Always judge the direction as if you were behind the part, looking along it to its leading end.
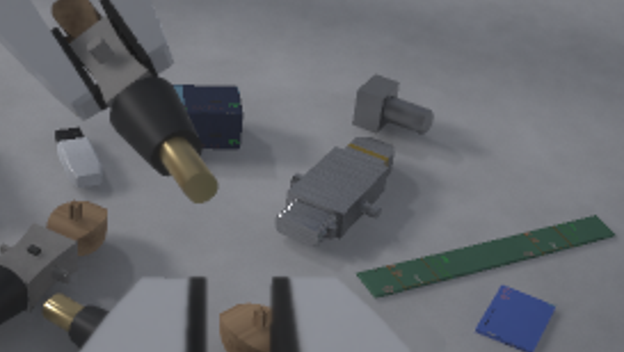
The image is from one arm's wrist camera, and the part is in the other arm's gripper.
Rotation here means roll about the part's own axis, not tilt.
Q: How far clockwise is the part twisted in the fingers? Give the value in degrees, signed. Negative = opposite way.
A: +7
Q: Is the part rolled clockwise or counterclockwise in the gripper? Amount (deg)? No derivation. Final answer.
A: clockwise, 7°
